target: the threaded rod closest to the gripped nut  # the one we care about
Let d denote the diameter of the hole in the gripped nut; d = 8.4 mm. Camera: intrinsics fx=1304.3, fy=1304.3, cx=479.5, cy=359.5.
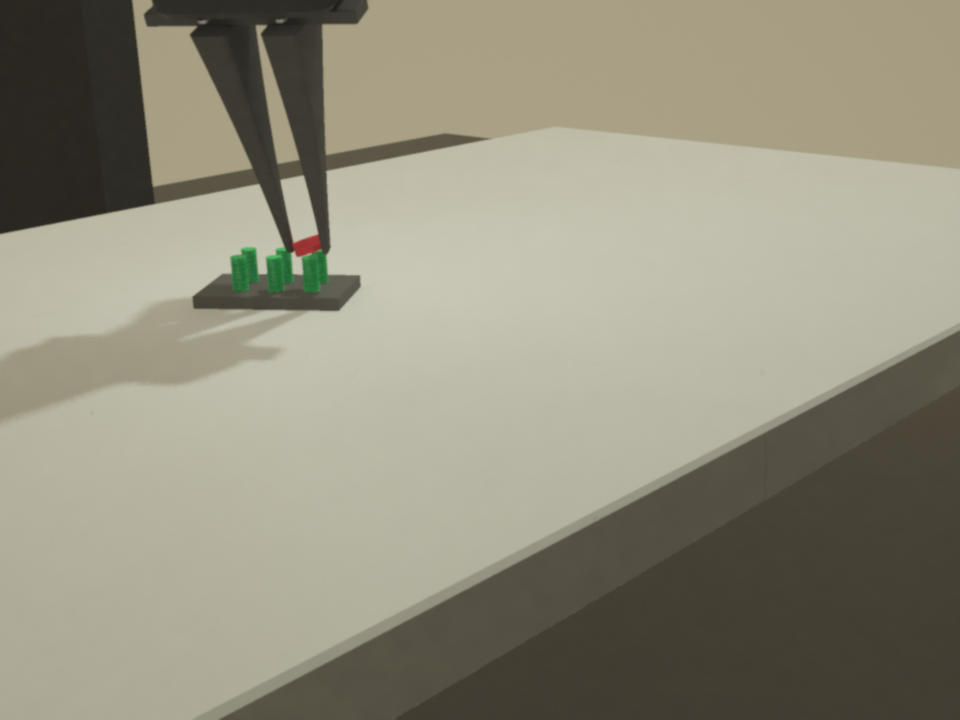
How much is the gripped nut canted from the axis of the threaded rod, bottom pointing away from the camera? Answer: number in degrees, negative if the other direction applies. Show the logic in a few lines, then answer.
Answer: Bottom at (310, 252)
10 mm back along its center line: (303, 232)
If it were straight, that would be at (309, 231)
The difference has a component of 0.8 px away from the camera
At about 0.47 px/mm, that's 0.8 / 0.47 = 1.7 mm
Its top leans asin(1.7 / 10) = 10° that way, so its bottom points towards the camera
=> -10
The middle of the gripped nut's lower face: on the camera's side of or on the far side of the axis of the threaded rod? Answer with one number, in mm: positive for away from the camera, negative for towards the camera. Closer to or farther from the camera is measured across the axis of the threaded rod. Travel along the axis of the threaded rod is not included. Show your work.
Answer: Bottom at (310, 252), threaded rod at (309, 256)
Gap along the axis ≈ 2.3 mm
Pushed straight on, it lands at (311, 257)
Its miss has a component of 0.6 px towards the camera
Scale that way ≈ 0.51 px/mm
Offset = 0.6 / 0.51 = 1.2 mm
=> -1.2
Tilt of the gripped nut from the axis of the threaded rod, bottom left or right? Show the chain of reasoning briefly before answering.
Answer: Bottom at (310, 252)
10 mm back along its center line: (303, 232)
If it were straight, that would be at (309, 231)
The difference has a component of 6.0 px left
At about 2.18 px/mm, that's 6.0 / 2.18 = 2.8 mm
Its top leans asin(2.8 / 10) = 16° that way, so its bottom points right
=> right
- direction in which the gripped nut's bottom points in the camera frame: [0.32, 0.93, 0.18]
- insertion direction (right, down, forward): [0.03, 0.95, 0.32]
